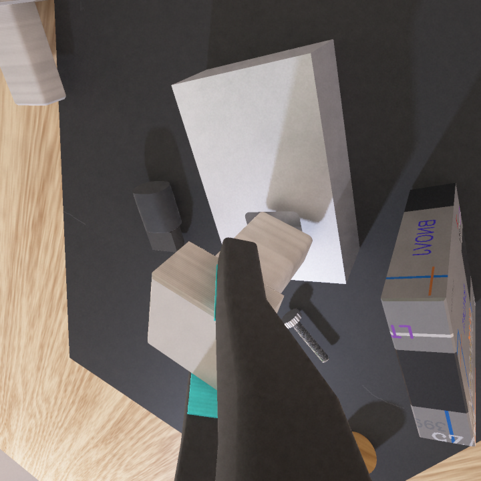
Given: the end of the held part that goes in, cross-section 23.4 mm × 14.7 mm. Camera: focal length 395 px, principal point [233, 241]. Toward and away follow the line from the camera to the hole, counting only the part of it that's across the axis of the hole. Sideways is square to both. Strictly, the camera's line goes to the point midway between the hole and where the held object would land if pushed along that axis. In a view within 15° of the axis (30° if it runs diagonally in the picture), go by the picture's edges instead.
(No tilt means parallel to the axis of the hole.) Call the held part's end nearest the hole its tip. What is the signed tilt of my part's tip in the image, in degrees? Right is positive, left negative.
4°
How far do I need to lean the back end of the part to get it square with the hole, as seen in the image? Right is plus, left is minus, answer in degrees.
4°
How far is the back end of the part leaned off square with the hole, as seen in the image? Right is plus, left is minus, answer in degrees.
-4°
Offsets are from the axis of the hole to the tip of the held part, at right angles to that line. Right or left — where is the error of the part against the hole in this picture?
Right
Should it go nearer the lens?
No
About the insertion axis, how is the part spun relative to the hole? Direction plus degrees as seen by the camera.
CW 28°
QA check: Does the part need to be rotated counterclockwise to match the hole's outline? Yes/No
Yes
